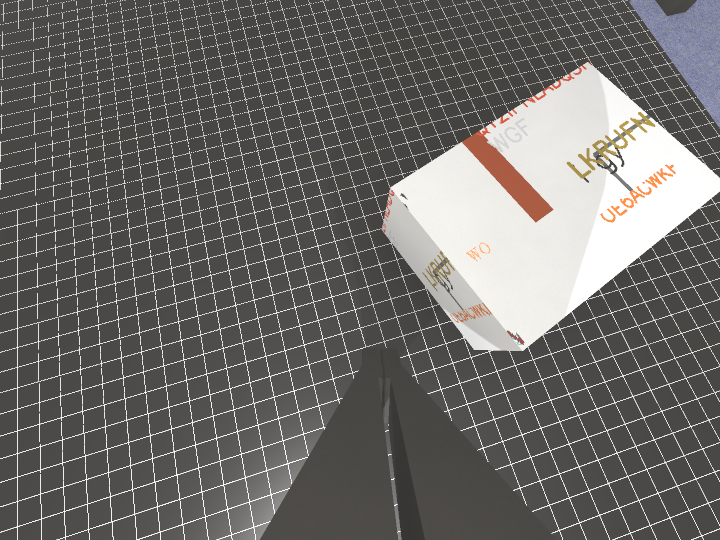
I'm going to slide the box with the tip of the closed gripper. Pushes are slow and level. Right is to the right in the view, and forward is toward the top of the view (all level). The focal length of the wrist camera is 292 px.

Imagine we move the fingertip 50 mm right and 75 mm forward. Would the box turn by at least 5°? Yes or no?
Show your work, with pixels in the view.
The push goes from (379, 367) to (470, 218).
In the view, it goes mostly up.
The center of mass is at (529, 210). Projected to the push's height, it's at (514, 222).
The push's line passes left of the center of mass.
Pushing up, left of the center of mass, turns it clockwise.
Answer: Yes

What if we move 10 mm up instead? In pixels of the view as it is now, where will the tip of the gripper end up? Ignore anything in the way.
(380, 368)
